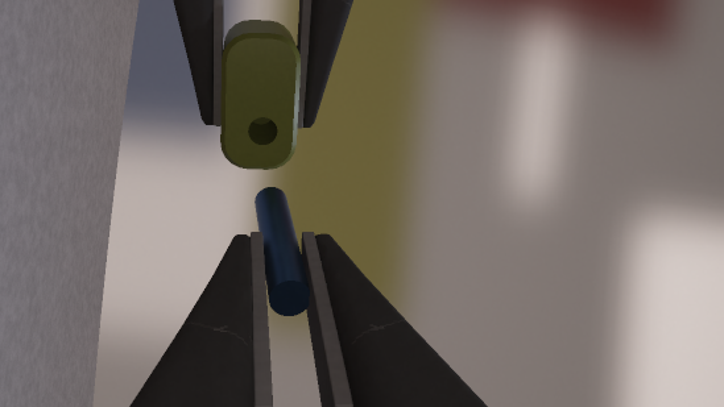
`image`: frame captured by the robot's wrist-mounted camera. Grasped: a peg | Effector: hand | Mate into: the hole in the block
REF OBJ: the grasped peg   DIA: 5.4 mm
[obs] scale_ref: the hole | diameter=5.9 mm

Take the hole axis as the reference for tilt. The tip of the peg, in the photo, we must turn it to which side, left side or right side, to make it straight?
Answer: right
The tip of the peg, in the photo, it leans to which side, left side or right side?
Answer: left
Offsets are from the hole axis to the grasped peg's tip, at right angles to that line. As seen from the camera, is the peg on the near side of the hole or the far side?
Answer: far
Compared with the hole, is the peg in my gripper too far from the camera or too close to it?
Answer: It's too far from the camera.
